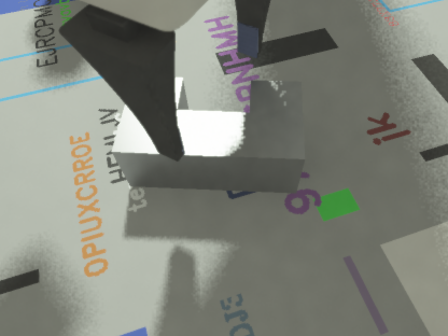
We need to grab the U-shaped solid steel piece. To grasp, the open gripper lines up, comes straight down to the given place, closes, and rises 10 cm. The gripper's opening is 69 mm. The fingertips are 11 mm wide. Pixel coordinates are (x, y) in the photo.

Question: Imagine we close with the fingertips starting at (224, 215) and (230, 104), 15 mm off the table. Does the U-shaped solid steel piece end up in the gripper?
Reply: Yes
